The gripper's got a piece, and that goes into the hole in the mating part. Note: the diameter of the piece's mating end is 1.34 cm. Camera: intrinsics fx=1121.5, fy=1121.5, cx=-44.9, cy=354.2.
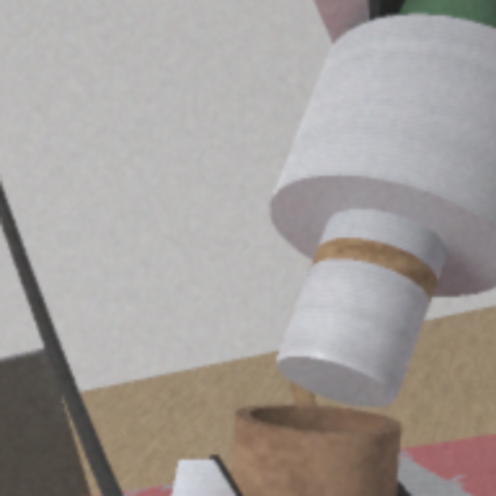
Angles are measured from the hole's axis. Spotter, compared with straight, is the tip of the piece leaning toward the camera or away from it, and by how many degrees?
Toward the camera, 27.6°

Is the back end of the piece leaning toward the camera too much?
No

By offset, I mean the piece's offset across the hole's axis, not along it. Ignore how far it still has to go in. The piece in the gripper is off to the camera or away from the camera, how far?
To the camera, 5.9 mm.

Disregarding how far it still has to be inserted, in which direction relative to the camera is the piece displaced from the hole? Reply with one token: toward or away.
toward

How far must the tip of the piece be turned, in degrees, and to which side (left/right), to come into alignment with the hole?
14.4 degrees, right

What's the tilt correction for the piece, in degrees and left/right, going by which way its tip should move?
14.4° right

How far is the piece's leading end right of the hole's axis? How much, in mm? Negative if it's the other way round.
1.6

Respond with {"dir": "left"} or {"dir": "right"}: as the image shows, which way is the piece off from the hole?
{"dir": "right"}

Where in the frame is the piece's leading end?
(334, 382)

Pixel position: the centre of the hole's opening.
(316, 418)

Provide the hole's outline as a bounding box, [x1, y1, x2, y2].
[249, 406, 386, 431]

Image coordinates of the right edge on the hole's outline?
(386, 423)

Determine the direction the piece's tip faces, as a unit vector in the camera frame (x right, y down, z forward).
[-0.40, 0.89, -0.22]

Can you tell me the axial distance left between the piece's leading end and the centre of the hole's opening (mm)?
5.2 mm

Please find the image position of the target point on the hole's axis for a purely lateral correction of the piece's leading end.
(319, 373)

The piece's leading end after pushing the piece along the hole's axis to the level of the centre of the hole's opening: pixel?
(331, 428)
